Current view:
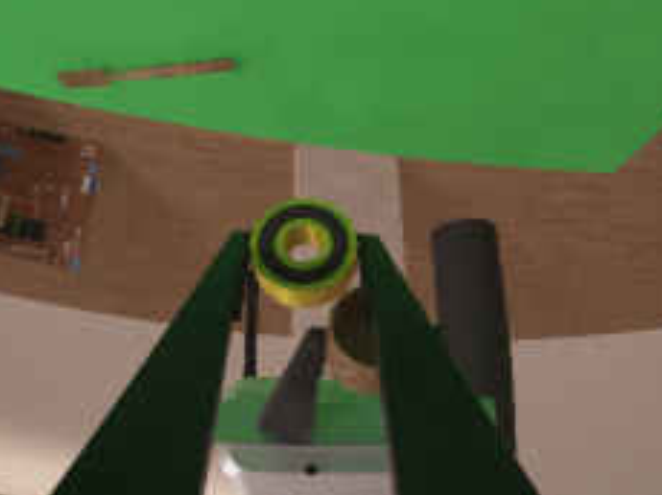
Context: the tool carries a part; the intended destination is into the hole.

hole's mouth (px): (378, 324)
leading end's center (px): (305, 261)
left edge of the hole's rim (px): (332, 319)
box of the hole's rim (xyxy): [333, 285, 424, 365]
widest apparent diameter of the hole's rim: 92 px
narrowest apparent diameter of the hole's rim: 80 px
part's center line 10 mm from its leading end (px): (303, 245)
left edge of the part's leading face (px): (255, 255)
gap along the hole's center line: 31 mm
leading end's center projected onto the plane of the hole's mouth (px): (304, 311)
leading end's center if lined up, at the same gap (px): (390, 275)
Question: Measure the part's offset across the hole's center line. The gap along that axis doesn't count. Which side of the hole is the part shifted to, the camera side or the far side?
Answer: The far side, 2 mm.
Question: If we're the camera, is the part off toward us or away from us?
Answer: away from us
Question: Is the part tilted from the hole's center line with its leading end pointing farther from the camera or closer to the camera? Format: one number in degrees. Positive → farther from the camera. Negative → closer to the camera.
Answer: 5
